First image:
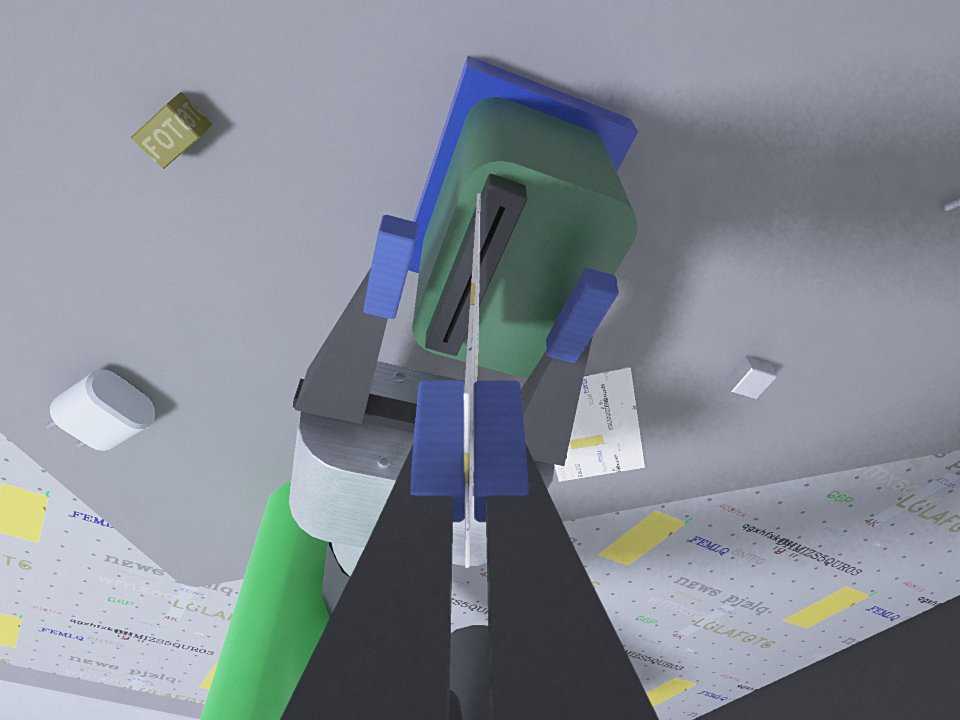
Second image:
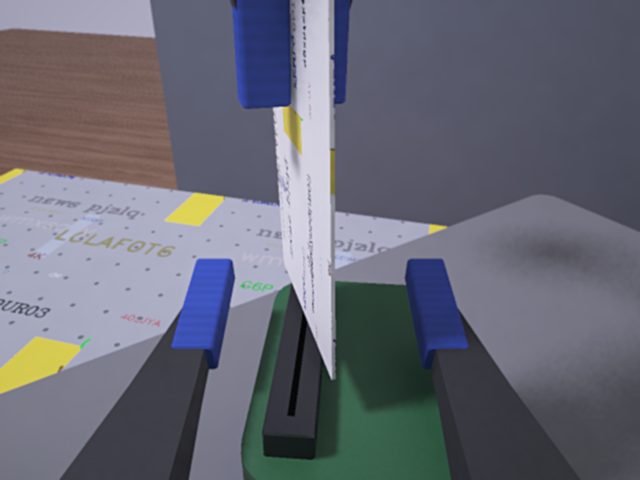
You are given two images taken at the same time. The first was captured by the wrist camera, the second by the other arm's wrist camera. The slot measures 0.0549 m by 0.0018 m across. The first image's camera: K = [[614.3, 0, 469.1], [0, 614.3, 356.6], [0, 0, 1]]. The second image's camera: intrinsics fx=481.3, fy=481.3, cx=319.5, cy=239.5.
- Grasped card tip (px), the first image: (478,274)
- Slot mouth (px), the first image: (471,280)
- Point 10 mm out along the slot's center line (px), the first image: (471,297)
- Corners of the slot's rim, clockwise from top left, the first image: (499,207), (504,209), (447,342), (442,340)
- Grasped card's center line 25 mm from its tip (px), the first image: (475,320)
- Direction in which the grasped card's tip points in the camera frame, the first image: [0.04, -0.62, 0.78]
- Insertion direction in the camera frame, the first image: [0.01, -0.65, 0.76]
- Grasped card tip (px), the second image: (305,311)
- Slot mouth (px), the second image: (302,335)
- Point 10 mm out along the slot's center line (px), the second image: (302,307)
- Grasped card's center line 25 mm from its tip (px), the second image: (302,235)
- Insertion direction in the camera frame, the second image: [-0.02, 0.86, 0.52]
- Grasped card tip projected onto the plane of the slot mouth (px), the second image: (305,323)
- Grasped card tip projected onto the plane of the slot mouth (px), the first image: (477,267)

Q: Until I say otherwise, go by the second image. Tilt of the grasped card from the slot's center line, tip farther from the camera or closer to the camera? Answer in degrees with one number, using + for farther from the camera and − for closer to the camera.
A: -1.1

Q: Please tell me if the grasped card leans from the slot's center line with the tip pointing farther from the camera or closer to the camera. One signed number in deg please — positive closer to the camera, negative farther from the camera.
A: 1.1

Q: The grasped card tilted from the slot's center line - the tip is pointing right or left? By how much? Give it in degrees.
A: 2.2 deg right

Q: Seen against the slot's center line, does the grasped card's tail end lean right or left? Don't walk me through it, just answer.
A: Left

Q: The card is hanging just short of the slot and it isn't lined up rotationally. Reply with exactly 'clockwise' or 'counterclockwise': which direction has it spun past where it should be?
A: counterclockwise

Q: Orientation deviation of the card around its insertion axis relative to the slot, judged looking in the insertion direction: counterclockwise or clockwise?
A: counterclockwise

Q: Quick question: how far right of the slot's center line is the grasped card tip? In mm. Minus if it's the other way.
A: 0.9

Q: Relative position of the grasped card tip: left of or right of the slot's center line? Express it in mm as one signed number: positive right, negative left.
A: 0.9

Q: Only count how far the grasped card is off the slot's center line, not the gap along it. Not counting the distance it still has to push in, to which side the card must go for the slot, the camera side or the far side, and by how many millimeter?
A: To the camera side, 5.1 mm.

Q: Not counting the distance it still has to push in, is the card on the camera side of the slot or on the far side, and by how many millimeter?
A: On the far side, 5.1 mm.

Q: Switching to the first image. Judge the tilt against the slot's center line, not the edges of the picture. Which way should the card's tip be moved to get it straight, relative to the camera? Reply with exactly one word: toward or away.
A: toward

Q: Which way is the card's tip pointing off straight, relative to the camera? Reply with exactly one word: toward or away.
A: away

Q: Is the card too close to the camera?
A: Yes.
